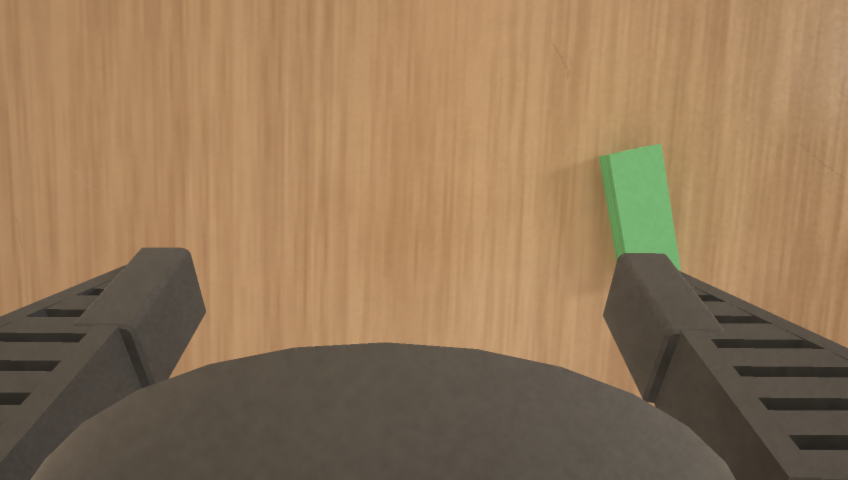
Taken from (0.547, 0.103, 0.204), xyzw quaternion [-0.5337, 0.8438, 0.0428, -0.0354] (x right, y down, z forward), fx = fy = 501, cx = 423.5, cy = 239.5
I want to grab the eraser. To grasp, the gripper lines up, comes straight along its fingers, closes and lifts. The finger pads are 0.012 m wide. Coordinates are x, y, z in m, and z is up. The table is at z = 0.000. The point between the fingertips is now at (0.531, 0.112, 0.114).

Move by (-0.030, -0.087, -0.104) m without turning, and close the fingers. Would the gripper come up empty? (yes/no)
no

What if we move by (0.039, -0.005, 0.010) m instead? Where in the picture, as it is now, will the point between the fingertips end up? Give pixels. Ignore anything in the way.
(324, 57)
